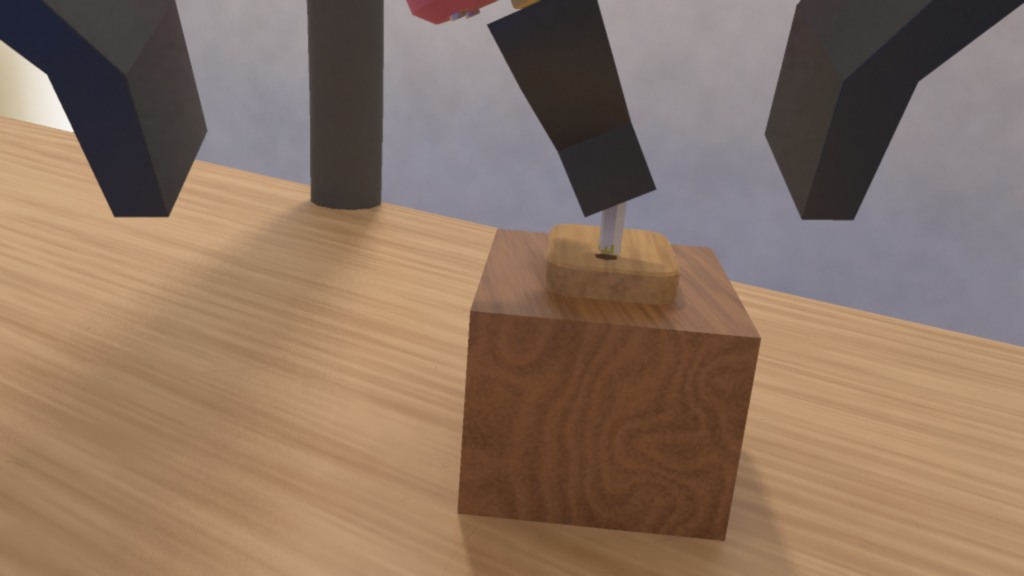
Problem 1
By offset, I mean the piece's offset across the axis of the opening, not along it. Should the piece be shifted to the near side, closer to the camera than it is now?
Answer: Yes
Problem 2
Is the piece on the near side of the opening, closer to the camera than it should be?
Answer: No
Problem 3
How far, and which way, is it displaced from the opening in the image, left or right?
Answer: 0.7 mm right
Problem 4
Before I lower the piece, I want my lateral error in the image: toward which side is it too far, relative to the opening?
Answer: The right.
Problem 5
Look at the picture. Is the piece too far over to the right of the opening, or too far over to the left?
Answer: right
